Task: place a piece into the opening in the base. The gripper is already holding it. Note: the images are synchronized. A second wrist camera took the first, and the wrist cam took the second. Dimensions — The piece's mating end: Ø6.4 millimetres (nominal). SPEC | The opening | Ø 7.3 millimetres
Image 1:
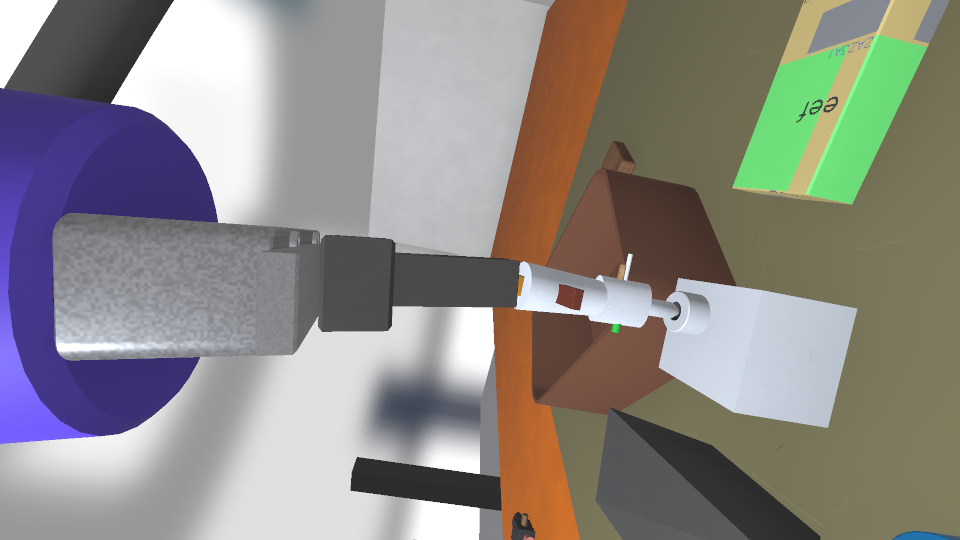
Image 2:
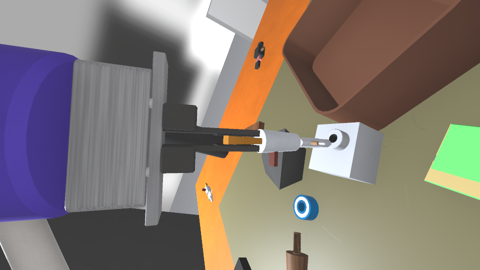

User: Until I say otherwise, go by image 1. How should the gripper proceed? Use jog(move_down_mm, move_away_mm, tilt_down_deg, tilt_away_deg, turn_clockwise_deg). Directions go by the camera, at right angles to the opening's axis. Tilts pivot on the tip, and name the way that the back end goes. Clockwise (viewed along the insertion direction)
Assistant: jog(0.0, 5.1, -1, 13, 0)
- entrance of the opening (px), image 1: [674, 311]
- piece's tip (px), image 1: [675, 311]
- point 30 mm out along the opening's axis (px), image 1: [602, 297]
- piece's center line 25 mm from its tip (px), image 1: [622, 302]
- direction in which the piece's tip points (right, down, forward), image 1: [0.94, 0.16, 0.31]
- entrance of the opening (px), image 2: [333, 138]
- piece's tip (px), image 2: [329, 143]
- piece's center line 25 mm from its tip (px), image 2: [306, 142]
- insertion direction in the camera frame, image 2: [0.88, 0.27, 0.40]
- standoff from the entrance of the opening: 3 mm
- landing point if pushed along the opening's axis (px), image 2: [332, 144]
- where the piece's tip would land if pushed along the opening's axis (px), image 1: [683, 312]
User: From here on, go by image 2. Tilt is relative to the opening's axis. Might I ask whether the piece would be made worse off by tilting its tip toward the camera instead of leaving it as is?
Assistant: No
